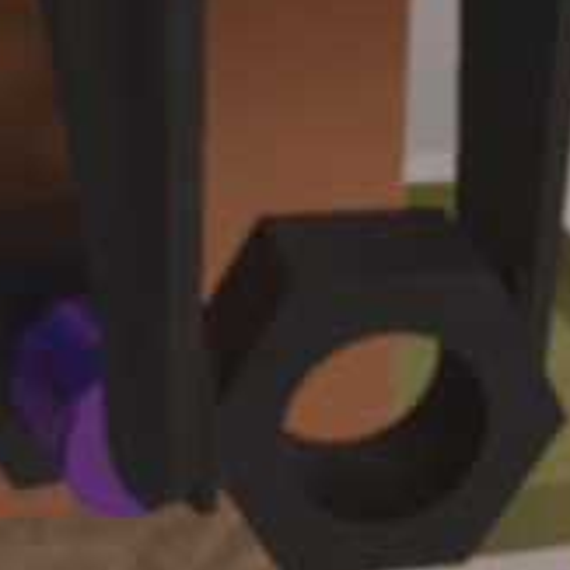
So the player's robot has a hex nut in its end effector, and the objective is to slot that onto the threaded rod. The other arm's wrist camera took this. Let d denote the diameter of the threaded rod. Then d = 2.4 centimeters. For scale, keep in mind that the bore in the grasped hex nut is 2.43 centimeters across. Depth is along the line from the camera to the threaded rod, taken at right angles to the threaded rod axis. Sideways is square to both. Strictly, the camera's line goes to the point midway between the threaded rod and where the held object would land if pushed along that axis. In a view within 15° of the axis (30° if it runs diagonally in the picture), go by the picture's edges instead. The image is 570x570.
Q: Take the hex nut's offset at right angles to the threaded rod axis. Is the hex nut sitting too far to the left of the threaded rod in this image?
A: No
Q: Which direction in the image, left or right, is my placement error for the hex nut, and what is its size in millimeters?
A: Right, 27 mm
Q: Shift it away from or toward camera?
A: Away
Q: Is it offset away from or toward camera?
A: Toward
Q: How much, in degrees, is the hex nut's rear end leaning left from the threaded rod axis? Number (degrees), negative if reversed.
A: 10
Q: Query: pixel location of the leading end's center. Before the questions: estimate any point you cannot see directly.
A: (343, 354)
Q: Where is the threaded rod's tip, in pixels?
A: (142, 445)
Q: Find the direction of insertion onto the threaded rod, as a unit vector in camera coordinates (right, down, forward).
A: [-0.35, -0.46, 0.81]
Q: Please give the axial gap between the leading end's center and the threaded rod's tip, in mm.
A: 21 mm
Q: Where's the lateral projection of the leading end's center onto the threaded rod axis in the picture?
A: (200, 520)
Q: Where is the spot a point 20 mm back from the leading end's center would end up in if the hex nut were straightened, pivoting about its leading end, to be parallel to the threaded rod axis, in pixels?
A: (420, 423)
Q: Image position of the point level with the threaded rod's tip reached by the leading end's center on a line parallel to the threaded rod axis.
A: (273, 291)
